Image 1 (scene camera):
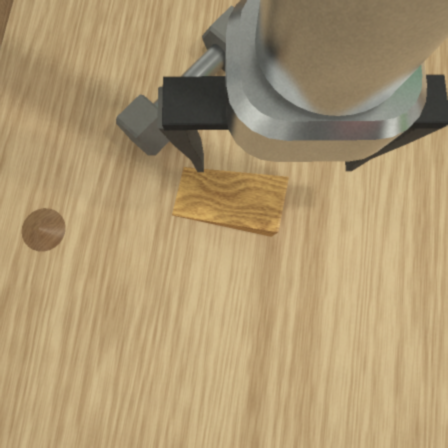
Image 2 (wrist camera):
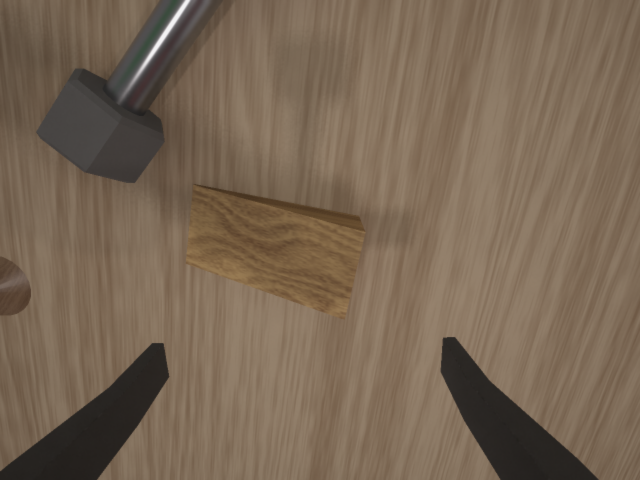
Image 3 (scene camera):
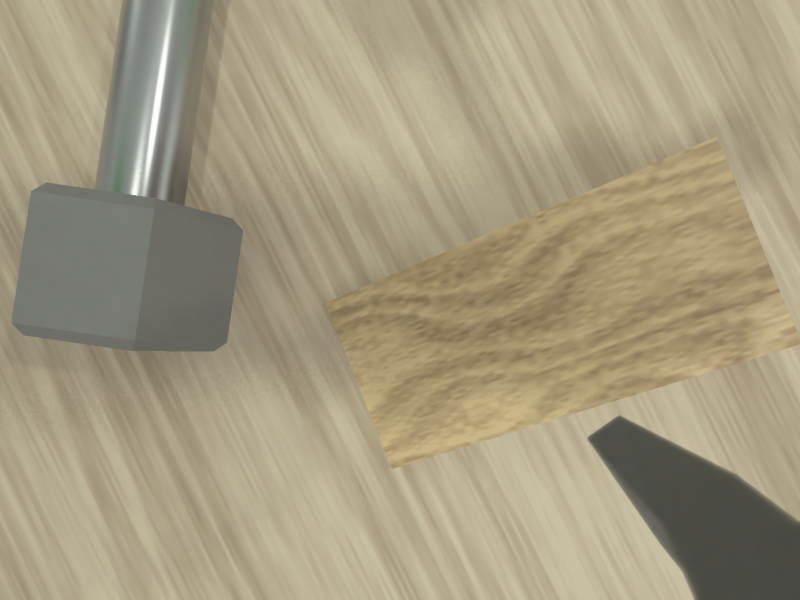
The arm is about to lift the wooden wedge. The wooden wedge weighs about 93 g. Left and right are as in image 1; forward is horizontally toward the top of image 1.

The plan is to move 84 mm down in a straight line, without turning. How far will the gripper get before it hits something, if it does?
All the way
